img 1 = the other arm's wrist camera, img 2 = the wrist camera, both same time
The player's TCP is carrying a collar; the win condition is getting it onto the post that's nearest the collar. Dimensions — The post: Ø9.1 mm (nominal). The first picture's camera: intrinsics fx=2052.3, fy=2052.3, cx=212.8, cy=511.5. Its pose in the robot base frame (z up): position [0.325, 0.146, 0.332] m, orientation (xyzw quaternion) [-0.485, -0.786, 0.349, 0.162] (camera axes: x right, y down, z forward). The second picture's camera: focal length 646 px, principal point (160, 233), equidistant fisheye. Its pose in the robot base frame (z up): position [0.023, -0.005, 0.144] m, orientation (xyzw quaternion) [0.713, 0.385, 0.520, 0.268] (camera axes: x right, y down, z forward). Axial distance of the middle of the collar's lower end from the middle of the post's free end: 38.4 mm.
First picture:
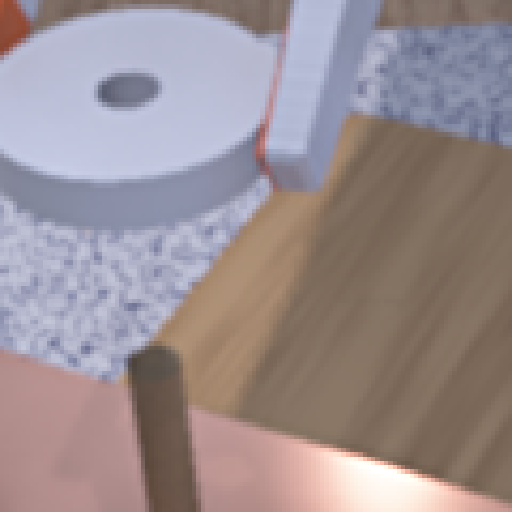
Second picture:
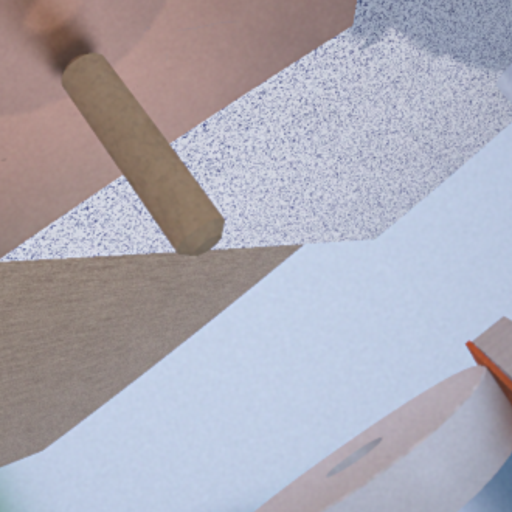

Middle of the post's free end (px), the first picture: (152, 354)
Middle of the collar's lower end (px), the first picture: (135, 143)
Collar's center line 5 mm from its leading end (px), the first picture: (131, 114)
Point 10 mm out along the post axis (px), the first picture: (146, 305)
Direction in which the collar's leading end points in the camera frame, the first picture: [0.08, 0.70, 0.70]
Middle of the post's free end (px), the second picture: (207, 245)
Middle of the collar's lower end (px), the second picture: (354, 457)
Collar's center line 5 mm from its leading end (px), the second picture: (373, 485)
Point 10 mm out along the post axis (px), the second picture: (244, 298)
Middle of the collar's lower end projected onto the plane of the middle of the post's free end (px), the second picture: (204, 241)
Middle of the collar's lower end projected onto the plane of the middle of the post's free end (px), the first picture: (161, 341)
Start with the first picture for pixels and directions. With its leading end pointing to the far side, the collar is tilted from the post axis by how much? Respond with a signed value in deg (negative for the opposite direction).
0.0
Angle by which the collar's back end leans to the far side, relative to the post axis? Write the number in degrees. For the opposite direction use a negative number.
0.0
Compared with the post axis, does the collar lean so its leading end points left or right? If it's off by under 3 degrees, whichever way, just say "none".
none
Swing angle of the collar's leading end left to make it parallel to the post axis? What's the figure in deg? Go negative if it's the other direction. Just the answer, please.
0.0
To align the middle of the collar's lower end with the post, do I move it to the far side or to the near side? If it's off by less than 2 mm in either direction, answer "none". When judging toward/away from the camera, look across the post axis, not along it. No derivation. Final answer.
Near side
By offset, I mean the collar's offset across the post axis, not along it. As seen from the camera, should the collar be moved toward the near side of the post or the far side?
near
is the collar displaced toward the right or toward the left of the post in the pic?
toward the right
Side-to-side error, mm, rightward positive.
1.7 mm
